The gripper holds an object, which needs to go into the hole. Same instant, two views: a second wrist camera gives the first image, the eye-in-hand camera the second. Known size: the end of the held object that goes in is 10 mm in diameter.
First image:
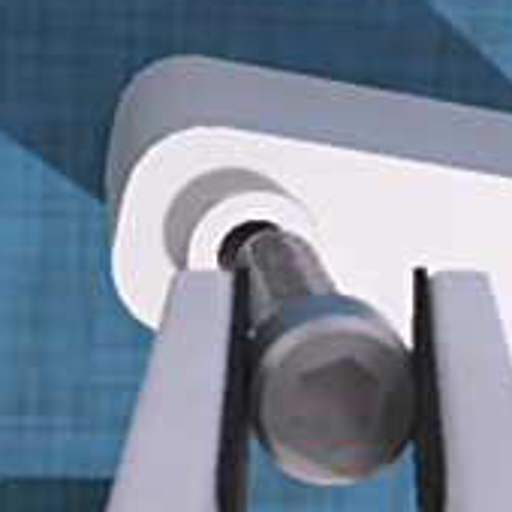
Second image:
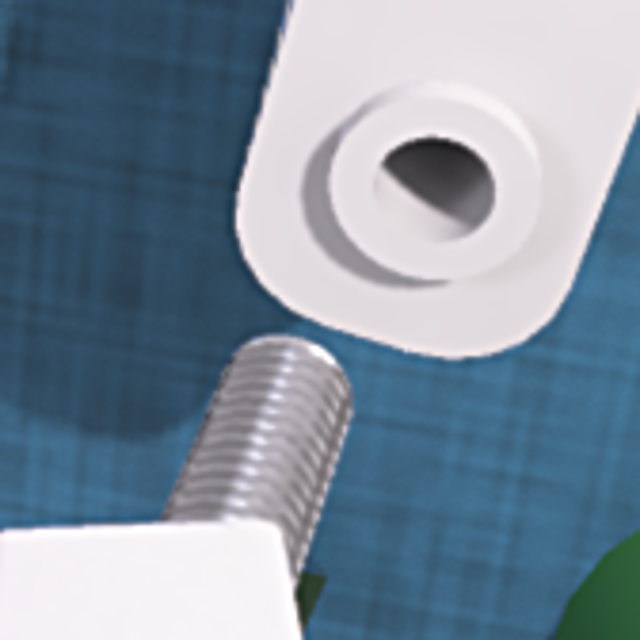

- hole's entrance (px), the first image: [255, 256]
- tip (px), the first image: [276, 269]
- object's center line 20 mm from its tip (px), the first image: [299, 319]
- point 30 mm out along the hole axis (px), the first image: [284, 349]
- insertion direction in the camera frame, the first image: [-0.16, -0.30, 0.94]
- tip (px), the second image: [289, 389]
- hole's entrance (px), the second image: [434, 190]
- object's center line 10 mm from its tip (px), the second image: [256, 476]
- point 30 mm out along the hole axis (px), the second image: [414, 410]
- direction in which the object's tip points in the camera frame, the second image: [0.28, -0.37, 0.89]
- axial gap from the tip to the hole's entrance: 28.2 mm
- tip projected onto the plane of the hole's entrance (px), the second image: [326, 186]
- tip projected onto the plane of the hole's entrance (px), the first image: [249, 190]
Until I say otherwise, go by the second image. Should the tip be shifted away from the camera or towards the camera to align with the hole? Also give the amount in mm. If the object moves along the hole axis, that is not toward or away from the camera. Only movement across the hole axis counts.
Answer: 1.3 mm towards
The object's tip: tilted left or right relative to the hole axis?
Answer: right
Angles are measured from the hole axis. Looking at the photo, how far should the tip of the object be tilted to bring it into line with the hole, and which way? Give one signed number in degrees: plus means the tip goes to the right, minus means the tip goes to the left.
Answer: -7°
